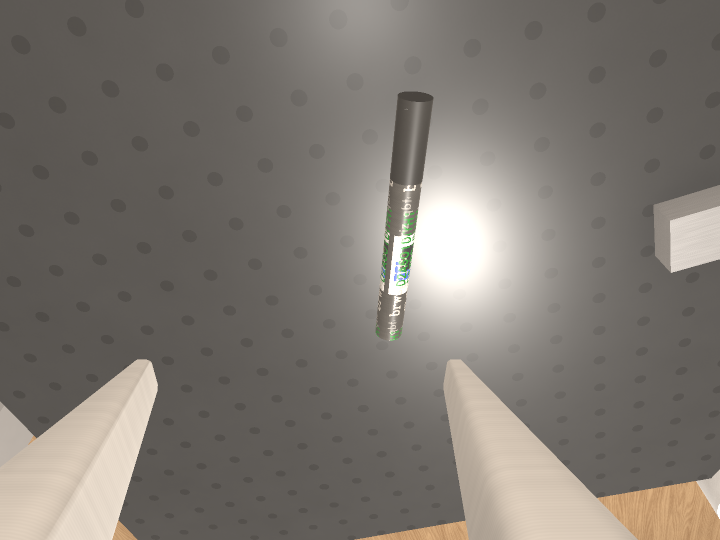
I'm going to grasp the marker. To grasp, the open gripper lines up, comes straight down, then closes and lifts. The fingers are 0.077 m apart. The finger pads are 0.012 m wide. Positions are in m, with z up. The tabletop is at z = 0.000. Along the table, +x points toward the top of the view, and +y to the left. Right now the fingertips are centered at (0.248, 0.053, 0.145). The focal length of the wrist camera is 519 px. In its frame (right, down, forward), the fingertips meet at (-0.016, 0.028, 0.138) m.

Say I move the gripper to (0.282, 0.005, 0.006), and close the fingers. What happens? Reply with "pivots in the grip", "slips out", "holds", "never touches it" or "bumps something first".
holds

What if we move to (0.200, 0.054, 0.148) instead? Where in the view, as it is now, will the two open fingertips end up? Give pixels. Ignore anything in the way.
(181, 488) and (427, 486)

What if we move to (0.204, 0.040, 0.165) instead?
(216, 532) and (486, 529)

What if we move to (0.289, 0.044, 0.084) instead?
(212, 137) and (454, 141)

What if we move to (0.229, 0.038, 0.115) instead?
(238, 346) and (467, 346)

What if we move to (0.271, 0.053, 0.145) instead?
(133, 305) and (454, 306)

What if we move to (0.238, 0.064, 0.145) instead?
(121, 399) and (401, 398)

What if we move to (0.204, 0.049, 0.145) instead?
(199, 474) and (444, 472)

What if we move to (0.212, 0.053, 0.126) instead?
(196, 406) and (426, 405)
